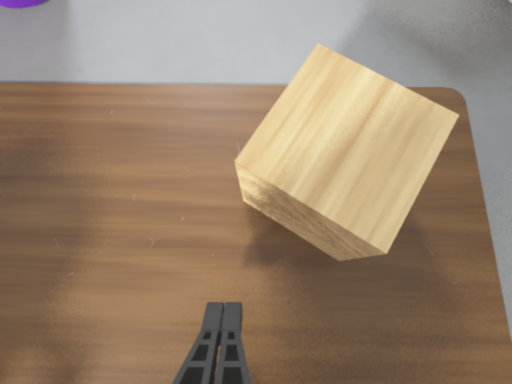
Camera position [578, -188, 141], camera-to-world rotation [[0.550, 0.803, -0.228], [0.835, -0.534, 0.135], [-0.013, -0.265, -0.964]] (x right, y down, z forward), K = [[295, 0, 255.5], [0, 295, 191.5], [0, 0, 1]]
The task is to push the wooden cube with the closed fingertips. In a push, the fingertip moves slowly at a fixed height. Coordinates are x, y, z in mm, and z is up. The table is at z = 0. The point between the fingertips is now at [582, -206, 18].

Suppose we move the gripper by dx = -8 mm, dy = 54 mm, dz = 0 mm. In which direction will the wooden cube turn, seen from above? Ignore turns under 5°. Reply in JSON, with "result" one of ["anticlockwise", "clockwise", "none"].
{"result": "anticlockwise"}

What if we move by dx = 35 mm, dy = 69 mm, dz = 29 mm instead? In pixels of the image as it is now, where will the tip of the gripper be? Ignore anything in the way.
[471, 289]

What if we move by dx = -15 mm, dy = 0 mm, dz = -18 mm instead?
[212, 275]

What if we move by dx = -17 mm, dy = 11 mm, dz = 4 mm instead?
[225, 254]
